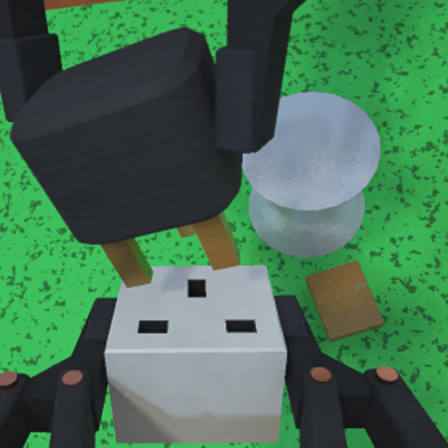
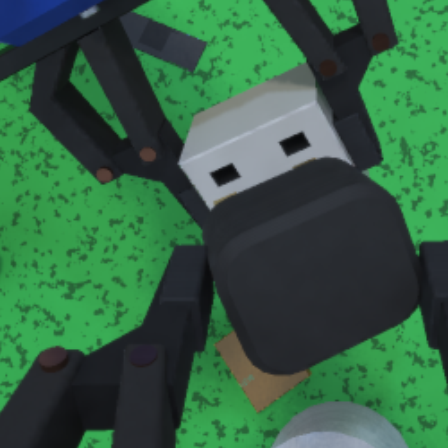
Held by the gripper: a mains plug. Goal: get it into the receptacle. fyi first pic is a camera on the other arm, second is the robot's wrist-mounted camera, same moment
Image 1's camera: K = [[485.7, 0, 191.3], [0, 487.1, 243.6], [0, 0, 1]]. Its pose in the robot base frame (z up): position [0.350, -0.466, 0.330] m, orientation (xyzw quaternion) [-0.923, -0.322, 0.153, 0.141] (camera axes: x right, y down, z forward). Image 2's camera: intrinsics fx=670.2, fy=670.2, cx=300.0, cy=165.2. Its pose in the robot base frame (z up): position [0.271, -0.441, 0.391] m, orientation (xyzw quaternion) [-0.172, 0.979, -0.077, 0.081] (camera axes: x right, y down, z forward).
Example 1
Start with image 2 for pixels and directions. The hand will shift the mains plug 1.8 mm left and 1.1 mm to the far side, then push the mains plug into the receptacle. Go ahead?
No. Swing the mains plug's back end 12 degrees left and 18 degrees to the far side, pivoting on its tip. Turn it 8 degrees counterclockwise, as seen from its back end. Then make that move, and slide it straight in.
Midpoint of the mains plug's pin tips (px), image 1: [187, 246]
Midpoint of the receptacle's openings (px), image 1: [196, 303]
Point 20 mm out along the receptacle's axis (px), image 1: [196, 237]
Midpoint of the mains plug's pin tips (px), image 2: [280, 218]
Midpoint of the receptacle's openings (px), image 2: [275, 185]
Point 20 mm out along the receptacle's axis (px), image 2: [272, 226]
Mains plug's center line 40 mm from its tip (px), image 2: [318, 274]
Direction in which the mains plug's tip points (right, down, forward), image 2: [-0.22, -0.21, 0.95]
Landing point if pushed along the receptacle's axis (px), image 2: [282, 182]
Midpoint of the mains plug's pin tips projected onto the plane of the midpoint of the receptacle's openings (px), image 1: [188, 304]
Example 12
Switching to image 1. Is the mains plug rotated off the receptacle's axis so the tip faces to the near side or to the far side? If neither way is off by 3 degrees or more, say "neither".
Far side
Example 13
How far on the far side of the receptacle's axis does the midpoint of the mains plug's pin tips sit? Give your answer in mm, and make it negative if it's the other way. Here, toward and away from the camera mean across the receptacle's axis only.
0.0
